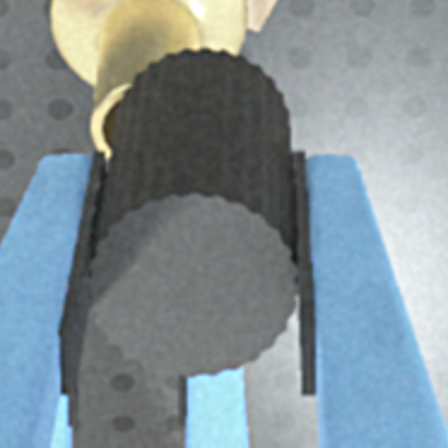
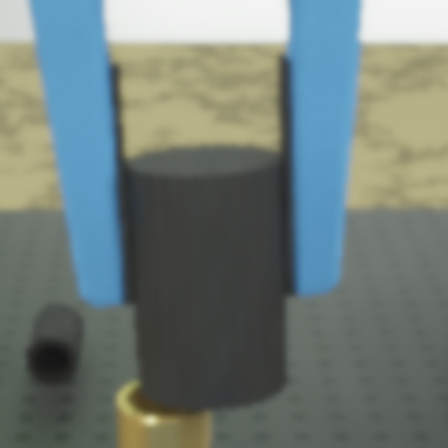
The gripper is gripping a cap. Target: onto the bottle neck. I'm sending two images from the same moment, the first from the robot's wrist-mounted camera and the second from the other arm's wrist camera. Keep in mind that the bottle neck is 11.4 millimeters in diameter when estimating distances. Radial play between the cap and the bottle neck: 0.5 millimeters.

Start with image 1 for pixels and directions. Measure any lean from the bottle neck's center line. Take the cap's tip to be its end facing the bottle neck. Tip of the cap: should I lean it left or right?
Left.
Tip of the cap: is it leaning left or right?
Right.
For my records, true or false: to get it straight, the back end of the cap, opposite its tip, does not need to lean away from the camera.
False
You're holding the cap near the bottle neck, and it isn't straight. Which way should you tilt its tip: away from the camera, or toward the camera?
toward
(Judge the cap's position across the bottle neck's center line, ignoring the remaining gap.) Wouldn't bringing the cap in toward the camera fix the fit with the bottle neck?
No
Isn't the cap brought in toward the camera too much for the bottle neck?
Yes
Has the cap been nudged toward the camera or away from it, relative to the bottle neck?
Toward it
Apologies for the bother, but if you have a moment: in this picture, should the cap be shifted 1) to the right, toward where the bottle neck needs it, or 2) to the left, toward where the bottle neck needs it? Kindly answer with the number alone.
2
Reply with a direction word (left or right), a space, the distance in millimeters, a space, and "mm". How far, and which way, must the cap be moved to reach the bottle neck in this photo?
left 6.0 mm
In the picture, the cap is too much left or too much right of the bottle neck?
Too much right
